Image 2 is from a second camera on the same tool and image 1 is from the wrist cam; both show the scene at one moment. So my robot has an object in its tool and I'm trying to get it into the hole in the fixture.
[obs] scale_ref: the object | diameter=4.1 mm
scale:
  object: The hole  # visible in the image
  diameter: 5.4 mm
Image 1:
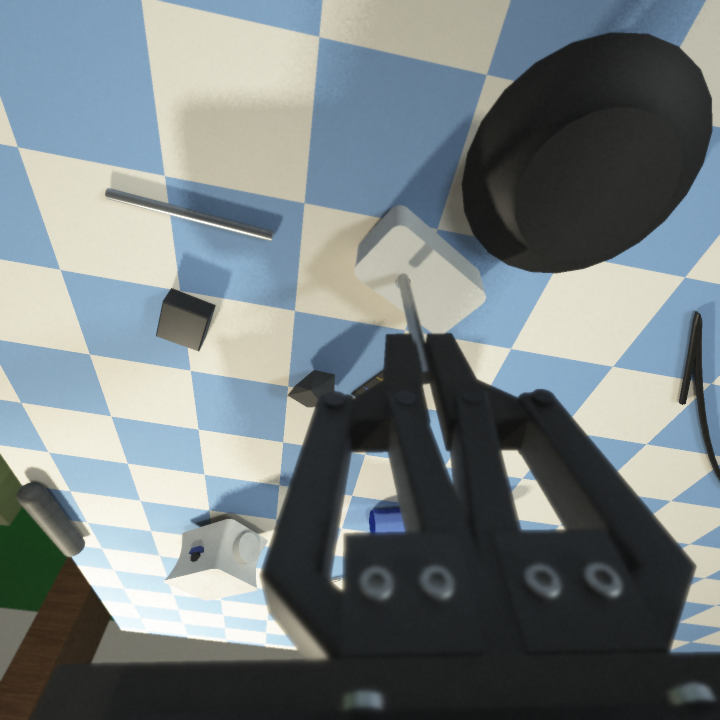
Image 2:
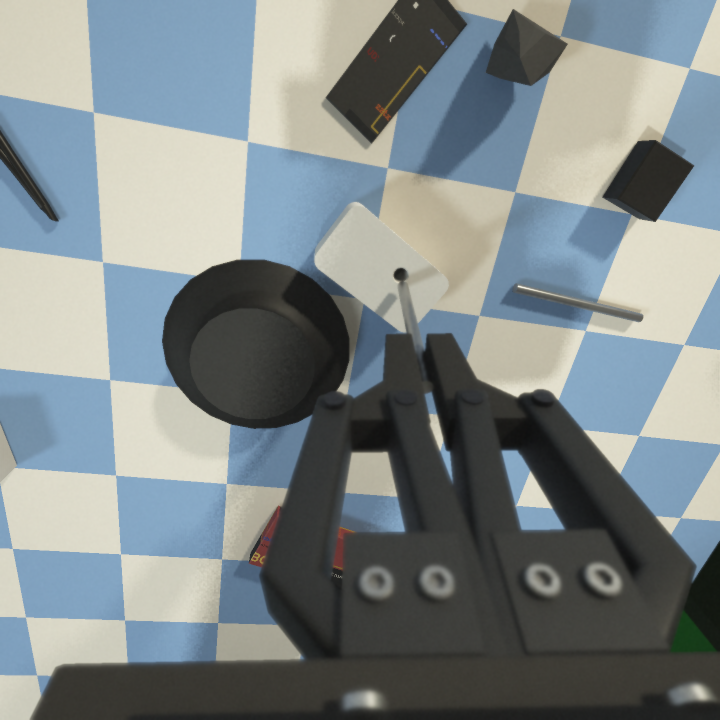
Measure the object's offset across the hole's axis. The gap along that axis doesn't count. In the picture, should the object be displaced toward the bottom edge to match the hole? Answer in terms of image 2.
No
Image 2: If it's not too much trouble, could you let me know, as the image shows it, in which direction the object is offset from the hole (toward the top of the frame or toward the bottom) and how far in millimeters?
Toward the bottom of the frame, 3.4 mm
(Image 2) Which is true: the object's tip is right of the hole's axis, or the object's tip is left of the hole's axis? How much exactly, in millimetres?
0.4 mm right
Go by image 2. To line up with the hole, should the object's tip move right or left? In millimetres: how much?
0.4 mm left
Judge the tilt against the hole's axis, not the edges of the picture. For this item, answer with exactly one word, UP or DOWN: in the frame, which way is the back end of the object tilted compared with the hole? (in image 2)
DOWN
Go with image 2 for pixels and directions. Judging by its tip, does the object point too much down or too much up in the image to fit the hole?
up
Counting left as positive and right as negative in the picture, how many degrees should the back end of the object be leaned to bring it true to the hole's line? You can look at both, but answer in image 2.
-4°
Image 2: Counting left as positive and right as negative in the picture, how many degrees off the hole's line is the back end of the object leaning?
4°
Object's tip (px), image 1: (403, 278)
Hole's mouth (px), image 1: (403, 282)
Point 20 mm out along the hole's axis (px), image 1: (404, 314)
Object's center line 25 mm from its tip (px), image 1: (410, 309)
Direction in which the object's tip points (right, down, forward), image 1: [-0.02, -0.55, 0.83]
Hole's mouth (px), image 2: (400, 275)
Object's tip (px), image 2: (402, 286)
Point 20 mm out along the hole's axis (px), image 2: (411, 289)
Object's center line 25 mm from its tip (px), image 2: (410, 318)
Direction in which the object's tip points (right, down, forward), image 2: [-0.02, -0.55, 0.83]
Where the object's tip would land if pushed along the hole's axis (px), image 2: (401, 284)
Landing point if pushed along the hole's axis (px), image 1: (403, 274)
